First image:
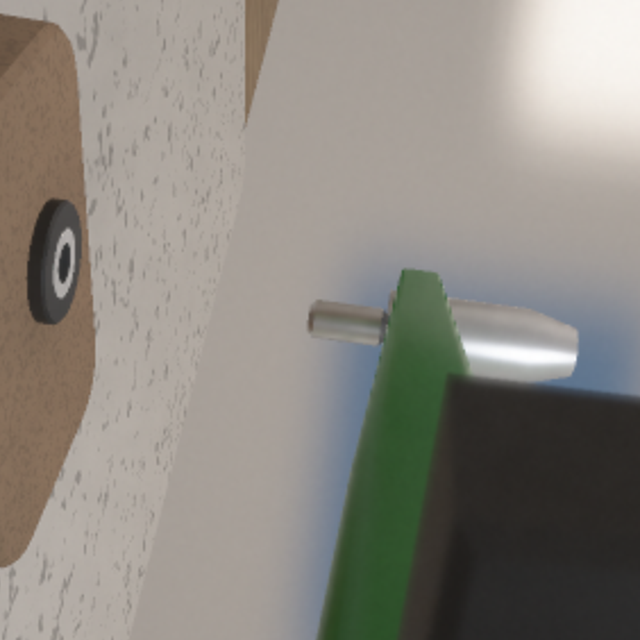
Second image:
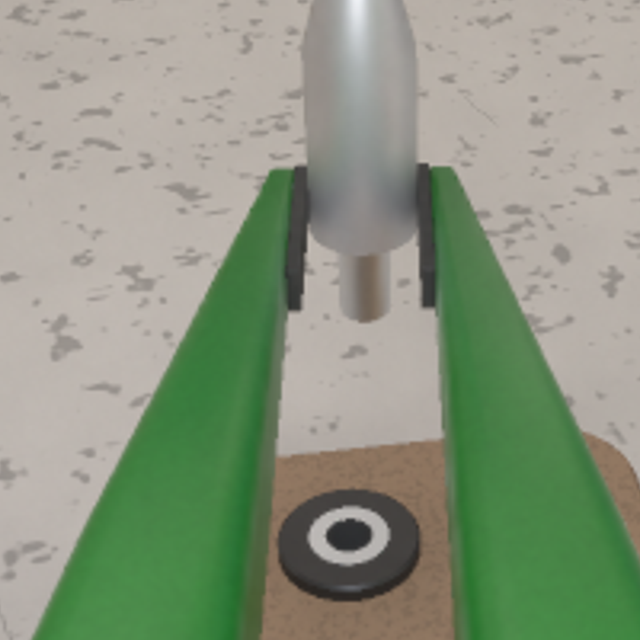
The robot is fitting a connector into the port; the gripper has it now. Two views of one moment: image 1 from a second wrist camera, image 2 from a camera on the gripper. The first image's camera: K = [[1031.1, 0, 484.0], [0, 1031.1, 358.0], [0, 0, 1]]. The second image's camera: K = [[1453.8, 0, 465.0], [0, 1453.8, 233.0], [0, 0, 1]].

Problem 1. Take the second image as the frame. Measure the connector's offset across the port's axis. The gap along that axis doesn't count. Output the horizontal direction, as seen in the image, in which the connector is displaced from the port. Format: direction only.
right

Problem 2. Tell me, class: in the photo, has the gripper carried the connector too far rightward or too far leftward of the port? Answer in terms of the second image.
It has carried it too far rightward.

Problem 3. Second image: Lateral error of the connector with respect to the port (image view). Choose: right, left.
Right

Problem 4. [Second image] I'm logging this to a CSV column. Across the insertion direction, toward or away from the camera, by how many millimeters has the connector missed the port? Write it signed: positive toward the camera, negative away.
1

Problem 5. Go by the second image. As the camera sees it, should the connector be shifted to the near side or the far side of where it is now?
the far side
